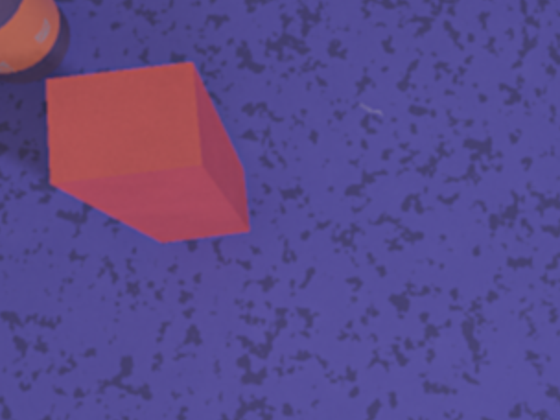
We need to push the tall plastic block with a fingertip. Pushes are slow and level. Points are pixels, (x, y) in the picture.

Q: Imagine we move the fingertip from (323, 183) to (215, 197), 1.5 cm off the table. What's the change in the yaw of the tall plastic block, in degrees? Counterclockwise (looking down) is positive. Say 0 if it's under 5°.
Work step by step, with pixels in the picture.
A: In the picture, it goes mostly left.
The center of mass is at (173, 174). Projected to the push's height, it's at (197, 199).
The push's line passes through the center of mass.
Pushing left, through the center of mass, slides it with almost no turn.
Answer: 0
